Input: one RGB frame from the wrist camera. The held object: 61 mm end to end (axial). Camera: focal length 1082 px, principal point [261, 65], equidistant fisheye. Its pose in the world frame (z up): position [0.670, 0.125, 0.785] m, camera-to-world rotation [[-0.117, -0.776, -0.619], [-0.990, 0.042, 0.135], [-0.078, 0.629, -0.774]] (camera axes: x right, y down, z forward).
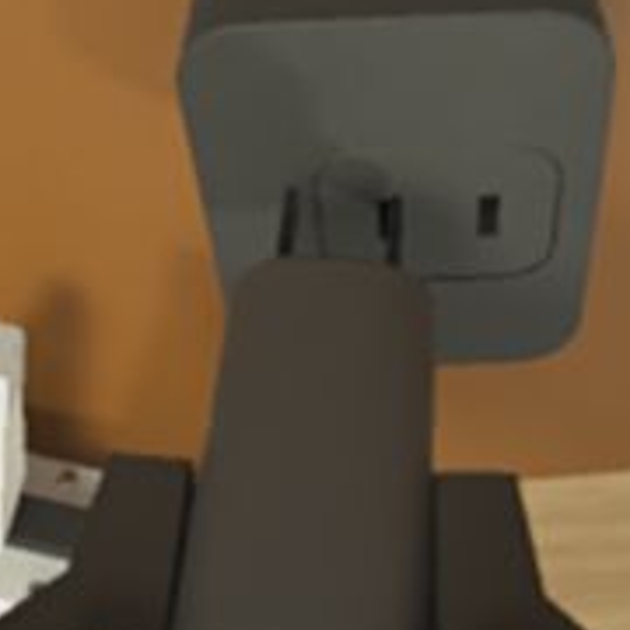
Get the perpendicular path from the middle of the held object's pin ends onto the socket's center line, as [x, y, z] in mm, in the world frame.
[-4.7, -11.6, 0.0]
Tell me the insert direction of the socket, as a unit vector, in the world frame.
[0.00, 0.00, -1.00]
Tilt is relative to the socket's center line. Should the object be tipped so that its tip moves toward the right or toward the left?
Its tip should move toward the left.
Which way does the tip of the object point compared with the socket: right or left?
Right
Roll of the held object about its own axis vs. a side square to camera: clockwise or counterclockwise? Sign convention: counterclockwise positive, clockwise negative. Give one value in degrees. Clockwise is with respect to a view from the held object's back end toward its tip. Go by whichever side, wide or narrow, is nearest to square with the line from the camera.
1
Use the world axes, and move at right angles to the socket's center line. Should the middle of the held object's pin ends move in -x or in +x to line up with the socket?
-x
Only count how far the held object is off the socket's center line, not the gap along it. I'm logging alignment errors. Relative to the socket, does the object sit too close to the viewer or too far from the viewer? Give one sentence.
It sits too close to the viewer.
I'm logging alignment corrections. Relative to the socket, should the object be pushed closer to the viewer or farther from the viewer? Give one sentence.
It should be pushed farther from the viewer.
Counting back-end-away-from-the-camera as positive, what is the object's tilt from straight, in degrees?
3 degrees
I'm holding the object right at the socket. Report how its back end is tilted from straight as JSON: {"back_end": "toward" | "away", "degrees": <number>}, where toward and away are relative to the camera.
{"back_end": "away", "degrees": 3}
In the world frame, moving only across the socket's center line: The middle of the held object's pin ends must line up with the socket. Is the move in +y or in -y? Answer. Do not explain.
-y
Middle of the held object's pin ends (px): [343, 206]
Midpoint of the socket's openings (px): [438, 218]
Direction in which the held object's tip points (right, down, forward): [0.12, -0.66, 0.74]
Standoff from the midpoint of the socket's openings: 1.9 mm
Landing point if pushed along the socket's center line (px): [343, 195]
